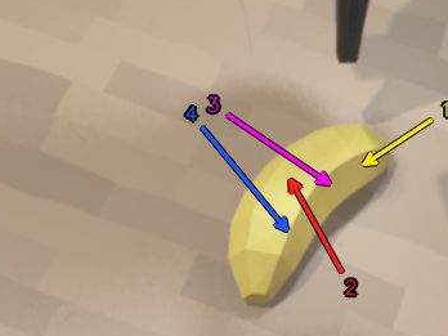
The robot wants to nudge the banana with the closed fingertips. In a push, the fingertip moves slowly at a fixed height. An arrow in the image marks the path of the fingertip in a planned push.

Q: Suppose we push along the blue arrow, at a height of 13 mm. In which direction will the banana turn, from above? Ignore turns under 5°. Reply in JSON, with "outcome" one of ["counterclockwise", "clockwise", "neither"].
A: {"outcome": "counterclockwise"}
